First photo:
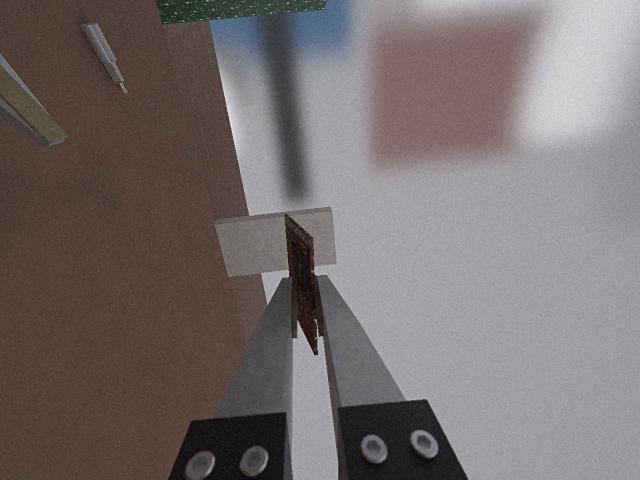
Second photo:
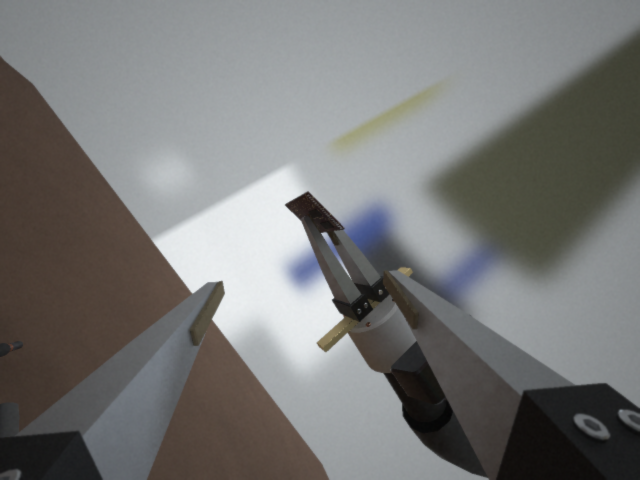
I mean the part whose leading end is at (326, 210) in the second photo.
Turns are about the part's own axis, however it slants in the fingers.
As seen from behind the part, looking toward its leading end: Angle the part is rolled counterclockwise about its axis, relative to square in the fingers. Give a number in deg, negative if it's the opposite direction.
-16

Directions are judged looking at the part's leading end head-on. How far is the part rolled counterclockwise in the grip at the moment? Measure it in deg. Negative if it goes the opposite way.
16

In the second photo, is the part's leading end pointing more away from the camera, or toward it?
toward

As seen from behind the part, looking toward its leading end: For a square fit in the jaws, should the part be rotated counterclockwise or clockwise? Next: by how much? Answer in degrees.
counterclockwise, 16 degrees

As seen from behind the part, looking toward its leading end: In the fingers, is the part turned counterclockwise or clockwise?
clockwise
